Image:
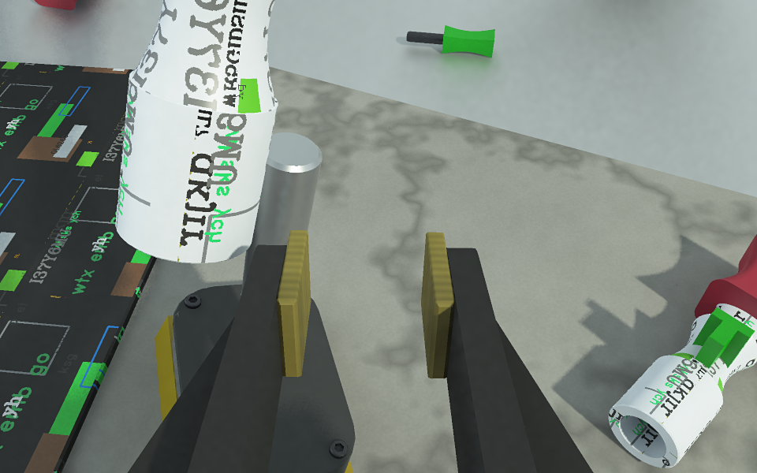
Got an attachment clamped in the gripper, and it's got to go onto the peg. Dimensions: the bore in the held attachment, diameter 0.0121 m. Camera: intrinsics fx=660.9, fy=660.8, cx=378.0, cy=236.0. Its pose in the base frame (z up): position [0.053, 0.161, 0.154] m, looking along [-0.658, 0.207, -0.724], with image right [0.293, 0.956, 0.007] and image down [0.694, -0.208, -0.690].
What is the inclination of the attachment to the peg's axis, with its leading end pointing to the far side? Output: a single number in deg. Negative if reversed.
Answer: -17
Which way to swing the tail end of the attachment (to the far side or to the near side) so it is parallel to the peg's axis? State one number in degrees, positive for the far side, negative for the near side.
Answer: -17
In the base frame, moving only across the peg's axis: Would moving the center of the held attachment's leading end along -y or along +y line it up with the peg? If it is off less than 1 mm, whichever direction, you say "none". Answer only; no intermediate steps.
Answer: +y
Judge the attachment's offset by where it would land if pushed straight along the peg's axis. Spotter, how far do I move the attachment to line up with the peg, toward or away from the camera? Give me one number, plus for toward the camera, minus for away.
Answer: -26 mm
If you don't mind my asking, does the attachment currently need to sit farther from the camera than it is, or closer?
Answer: farther
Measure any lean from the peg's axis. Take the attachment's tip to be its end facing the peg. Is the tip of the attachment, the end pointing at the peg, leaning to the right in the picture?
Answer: No
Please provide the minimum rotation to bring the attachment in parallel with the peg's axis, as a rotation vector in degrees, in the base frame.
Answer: [7, 15, -3]
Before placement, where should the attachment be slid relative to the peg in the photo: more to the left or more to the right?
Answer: It should be slid more to the right.
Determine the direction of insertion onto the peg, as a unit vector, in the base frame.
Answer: [0.00, -0.22, -0.98]
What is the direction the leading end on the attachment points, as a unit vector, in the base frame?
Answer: [0.26, -0.33, -0.91]
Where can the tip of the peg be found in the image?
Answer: [290, 148]
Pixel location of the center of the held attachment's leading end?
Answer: [185, 231]
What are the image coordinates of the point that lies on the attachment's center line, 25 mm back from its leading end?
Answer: [211, 50]
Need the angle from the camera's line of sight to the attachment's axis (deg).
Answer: 63°
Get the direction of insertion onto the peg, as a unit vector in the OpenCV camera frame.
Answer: [-0.21, 0.72, 0.66]
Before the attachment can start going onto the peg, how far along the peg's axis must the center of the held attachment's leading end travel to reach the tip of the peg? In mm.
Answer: 3 mm
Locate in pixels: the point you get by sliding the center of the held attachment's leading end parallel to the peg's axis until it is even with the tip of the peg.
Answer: [185, 244]
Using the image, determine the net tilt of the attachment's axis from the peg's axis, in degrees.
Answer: 17°
